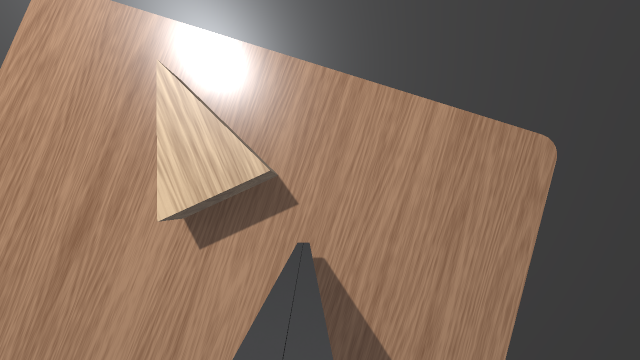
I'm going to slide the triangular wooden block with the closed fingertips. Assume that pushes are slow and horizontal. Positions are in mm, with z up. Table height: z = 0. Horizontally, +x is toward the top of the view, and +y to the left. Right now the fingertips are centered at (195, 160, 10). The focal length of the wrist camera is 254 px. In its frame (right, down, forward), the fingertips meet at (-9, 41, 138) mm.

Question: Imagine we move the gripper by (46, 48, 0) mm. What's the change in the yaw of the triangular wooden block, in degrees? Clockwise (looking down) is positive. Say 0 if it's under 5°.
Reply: 0
